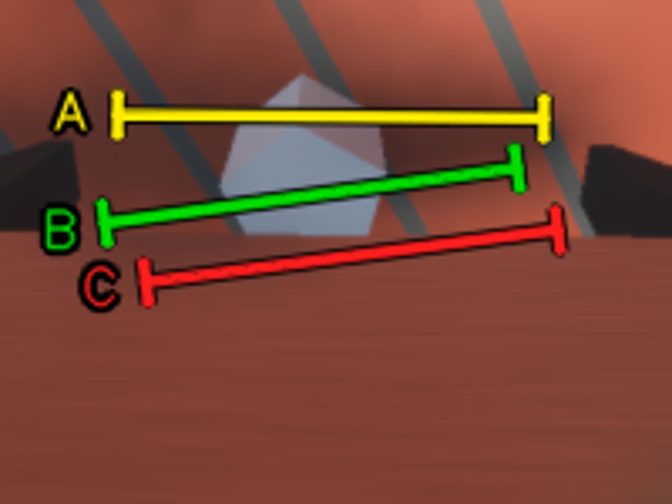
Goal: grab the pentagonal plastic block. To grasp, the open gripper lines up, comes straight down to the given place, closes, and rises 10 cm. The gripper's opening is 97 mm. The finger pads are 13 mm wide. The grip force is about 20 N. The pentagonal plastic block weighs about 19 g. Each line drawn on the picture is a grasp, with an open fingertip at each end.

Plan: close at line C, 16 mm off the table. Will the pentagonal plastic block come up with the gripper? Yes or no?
No
